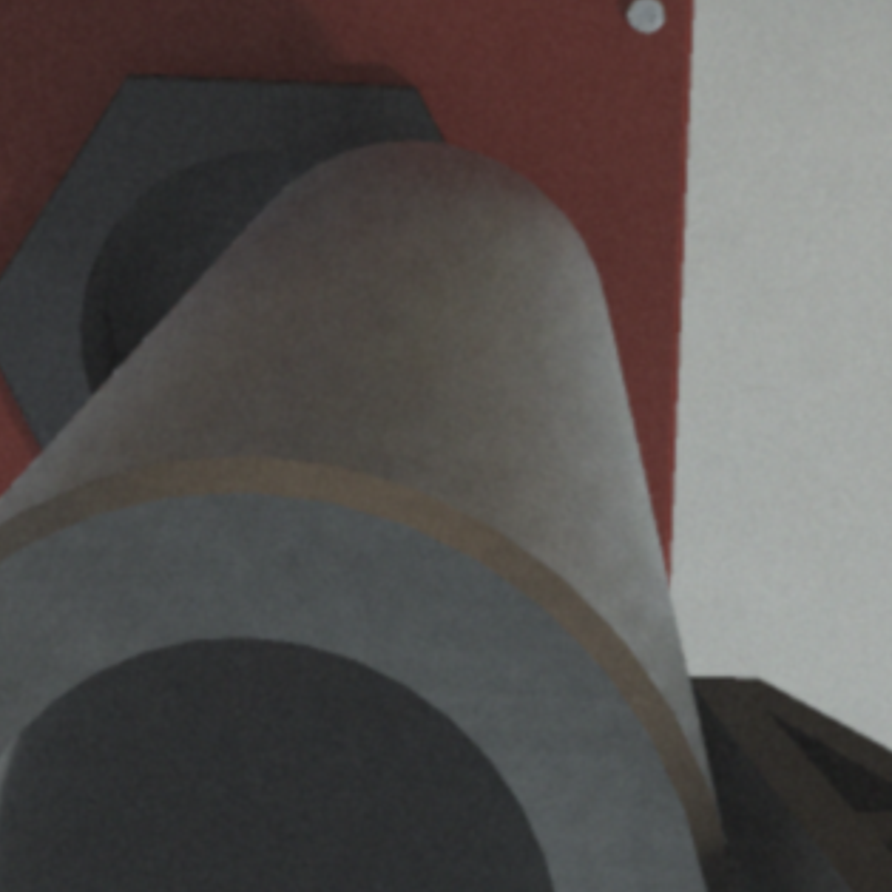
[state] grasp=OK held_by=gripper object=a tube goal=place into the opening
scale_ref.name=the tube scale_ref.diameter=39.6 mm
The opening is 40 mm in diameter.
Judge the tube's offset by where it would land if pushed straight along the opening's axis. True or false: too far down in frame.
False

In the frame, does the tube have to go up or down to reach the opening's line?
It has to go down in the frame.

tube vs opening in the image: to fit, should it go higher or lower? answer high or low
low

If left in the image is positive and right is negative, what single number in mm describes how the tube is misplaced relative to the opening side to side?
-16 mm

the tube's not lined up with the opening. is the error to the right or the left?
to the right

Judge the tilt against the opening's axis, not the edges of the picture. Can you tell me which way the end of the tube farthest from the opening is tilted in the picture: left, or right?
Left

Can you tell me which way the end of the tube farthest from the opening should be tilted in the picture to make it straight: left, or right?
Right

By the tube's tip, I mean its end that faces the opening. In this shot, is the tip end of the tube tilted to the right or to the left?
It's tilted to the right.
